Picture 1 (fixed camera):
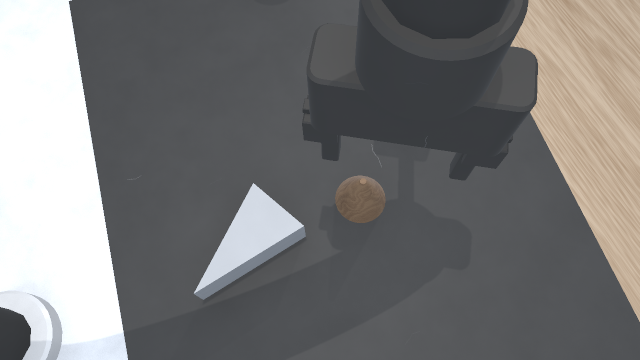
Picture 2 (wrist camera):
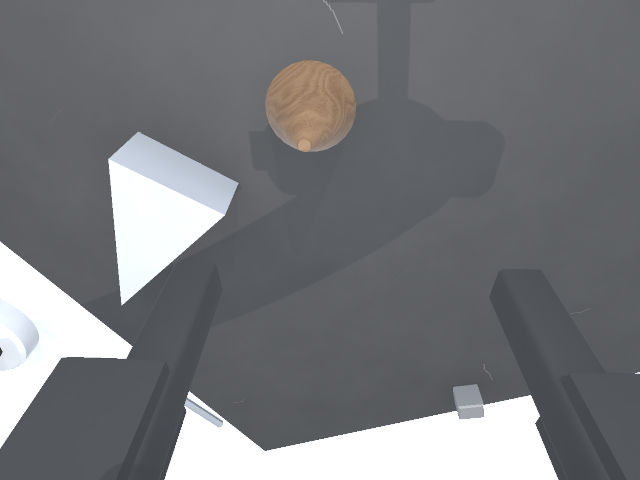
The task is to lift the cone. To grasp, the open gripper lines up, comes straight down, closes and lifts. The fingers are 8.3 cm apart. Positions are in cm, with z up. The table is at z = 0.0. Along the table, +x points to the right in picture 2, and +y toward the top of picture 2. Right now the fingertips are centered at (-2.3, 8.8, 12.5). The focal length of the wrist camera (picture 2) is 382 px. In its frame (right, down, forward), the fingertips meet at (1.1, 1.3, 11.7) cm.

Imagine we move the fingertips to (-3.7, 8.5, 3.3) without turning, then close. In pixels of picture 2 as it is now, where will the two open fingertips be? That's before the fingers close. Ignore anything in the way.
(239, 159) and (405, 160)

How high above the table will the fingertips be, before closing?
3.3 cm

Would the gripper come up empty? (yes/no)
yes

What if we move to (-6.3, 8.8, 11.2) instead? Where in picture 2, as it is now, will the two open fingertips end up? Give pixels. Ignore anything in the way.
(114, 249) and (360, 254)

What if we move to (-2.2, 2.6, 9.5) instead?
(259, 333) and (437, 338)
